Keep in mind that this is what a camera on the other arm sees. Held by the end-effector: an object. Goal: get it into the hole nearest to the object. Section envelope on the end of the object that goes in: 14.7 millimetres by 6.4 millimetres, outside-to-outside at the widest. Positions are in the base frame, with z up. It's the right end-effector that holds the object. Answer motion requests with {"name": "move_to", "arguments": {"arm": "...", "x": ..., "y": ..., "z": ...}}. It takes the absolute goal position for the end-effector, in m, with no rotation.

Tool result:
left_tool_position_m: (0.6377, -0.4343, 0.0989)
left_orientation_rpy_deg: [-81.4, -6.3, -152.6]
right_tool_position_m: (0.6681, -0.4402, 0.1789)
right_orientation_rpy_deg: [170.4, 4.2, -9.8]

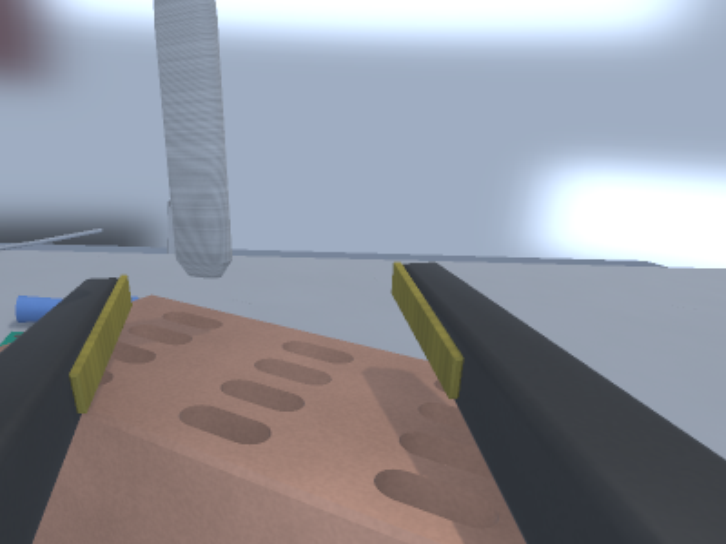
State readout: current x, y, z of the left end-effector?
(0.6377, -0.4343, 0.0989)
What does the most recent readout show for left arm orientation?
[-81.4, -6.3, -152.6]
